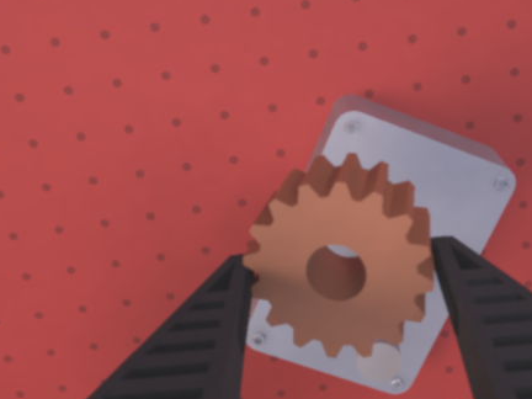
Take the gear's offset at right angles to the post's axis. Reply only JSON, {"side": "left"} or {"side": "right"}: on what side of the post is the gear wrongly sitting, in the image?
{"side": "left"}
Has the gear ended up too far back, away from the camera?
No
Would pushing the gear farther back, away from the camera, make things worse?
No
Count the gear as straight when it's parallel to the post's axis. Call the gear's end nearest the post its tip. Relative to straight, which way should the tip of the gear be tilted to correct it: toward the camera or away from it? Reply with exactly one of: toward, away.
toward
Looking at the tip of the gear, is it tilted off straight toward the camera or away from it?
Away
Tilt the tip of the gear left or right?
Left
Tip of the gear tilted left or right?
Right
